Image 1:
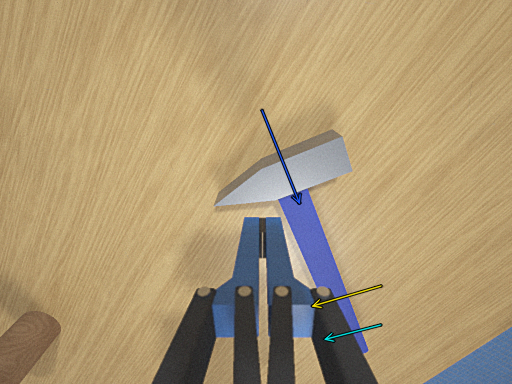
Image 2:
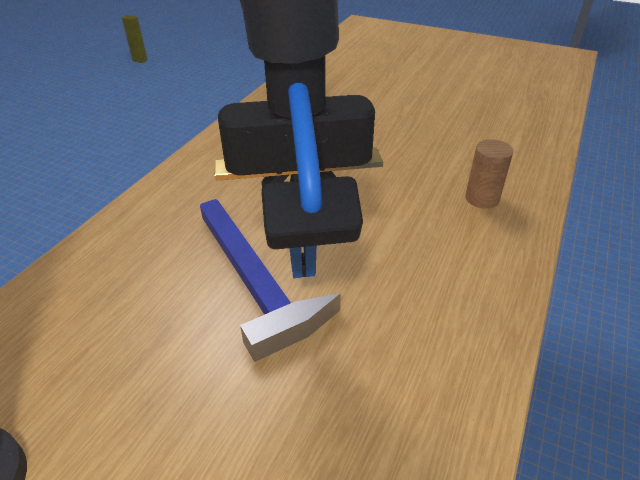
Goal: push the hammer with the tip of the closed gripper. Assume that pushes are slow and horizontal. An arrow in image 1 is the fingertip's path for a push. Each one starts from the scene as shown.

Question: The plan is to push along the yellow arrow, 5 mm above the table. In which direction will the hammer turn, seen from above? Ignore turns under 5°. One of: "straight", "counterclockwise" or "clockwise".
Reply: clockwise

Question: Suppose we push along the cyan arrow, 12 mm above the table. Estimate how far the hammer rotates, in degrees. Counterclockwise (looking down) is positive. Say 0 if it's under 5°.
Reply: -15

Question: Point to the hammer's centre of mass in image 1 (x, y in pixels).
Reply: [294, 185]
